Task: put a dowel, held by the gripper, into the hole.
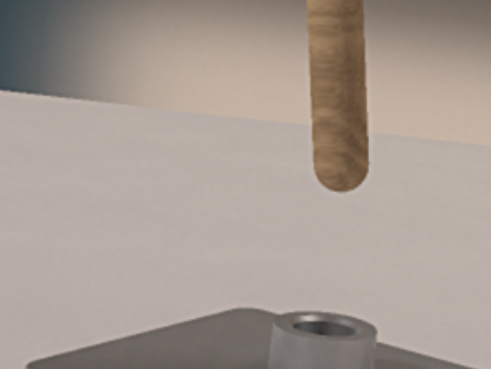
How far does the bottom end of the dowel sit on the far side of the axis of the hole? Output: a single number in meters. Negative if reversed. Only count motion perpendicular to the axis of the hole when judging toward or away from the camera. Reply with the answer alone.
0.0087
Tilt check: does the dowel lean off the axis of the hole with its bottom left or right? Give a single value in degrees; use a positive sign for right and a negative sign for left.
9
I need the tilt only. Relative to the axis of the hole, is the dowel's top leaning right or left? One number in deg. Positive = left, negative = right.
9
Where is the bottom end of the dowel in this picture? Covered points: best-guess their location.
[342, 191]
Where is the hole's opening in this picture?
[325, 325]
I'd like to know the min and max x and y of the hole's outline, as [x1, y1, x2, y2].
[293, 316, 357, 335]
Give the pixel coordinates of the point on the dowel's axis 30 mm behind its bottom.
[336, 33]
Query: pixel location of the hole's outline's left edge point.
[293, 322]
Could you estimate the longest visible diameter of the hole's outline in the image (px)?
65 px
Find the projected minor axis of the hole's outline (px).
17 px
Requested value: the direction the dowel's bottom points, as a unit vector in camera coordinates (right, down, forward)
[0.03, 0.99, 0.12]
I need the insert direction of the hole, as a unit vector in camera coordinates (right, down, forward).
[-0.12, 0.99, 0.12]
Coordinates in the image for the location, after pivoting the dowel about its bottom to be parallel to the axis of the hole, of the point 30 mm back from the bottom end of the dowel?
[360, 35]
